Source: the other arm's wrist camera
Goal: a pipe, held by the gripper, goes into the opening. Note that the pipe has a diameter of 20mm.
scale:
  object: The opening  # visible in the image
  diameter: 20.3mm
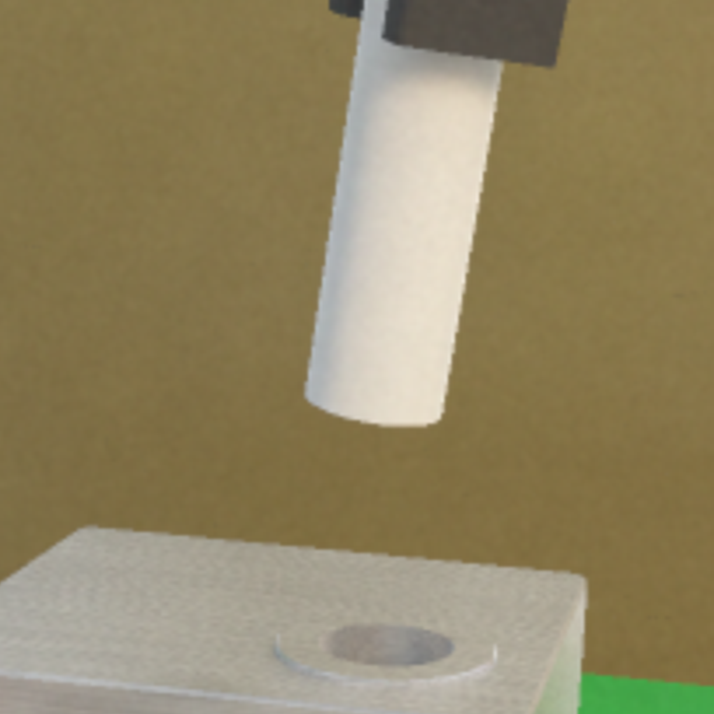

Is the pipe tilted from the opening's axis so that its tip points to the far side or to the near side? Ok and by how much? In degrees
Far side, 5 degrees

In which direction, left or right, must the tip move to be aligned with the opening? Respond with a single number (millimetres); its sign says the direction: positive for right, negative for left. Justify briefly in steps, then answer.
Tip at (373, 404), opening at (386, 644)
Gap along the axis ≈ 36.0 mm
Pushed straight in, it lands at (363, 640)
Its miss has a component of 23.0 px left
Scale that way ≈ 6.71 px/mm
Offset = 23.0 / 6.71 = 3.4 mm
=> 3.4

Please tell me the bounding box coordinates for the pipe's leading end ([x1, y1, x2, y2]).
[305, 383, 441, 425]

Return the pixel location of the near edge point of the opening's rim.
(385, 666)

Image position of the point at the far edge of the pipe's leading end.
(375, 386)

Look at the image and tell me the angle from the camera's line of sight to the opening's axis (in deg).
72 degrees

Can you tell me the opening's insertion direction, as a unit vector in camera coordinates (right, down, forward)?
[-0.06, 0.96, 0.26]

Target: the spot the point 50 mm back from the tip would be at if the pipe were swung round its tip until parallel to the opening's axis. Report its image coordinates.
(388, 50)
